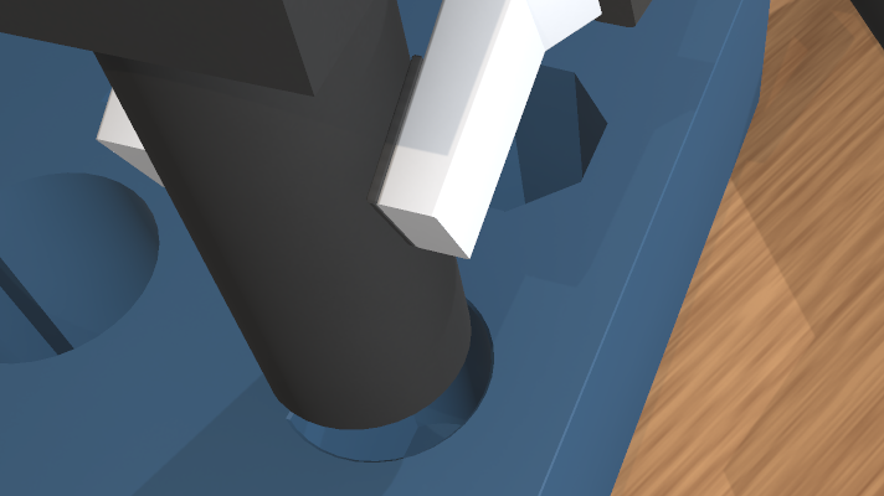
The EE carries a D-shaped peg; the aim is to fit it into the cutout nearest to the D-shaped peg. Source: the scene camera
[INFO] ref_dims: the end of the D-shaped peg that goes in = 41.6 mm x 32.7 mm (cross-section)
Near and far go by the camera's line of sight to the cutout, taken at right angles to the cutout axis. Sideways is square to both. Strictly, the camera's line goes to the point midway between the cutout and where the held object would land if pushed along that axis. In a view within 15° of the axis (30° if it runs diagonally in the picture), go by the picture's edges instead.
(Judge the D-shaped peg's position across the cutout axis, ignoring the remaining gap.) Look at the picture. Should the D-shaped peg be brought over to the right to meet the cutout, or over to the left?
right

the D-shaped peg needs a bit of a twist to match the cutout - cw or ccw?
cw

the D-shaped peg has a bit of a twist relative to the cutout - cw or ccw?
ccw

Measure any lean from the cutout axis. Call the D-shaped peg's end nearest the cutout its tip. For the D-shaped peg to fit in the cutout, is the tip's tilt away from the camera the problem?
No

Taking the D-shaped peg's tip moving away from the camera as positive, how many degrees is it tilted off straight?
-1.5°

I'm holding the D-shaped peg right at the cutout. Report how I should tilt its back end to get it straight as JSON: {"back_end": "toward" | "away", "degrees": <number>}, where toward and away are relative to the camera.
{"back_end": "toward", "degrees": 1.5}
